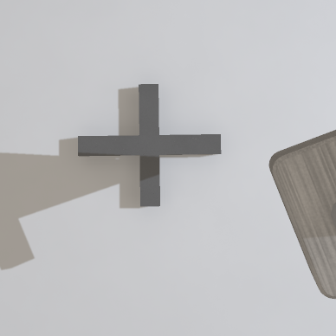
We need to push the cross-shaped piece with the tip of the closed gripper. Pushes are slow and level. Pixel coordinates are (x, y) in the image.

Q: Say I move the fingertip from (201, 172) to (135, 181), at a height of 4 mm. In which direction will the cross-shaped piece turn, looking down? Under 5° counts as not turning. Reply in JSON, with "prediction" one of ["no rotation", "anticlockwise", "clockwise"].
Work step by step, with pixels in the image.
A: In the image, it goes mostly left.
The center of mass is at (149, 145).
The push's line passes below the center of mass.
Pushing left, below the center of mass, turns it clockwise.
Answer: {"prediction": "clockwise"}
